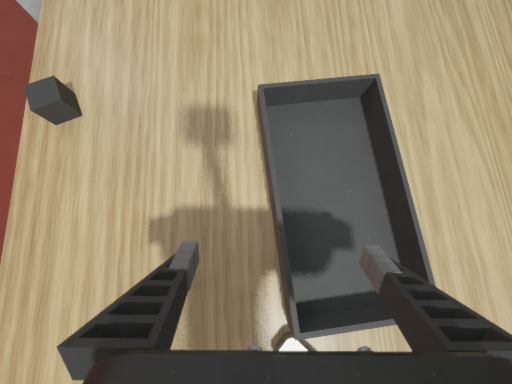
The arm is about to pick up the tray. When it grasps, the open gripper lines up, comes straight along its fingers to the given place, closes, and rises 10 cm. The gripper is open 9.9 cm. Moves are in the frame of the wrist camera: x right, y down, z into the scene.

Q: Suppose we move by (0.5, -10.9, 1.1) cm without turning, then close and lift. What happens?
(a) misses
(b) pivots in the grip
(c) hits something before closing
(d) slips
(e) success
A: a

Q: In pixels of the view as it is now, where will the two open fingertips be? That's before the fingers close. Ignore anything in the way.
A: (211, 79) and (361, 85)
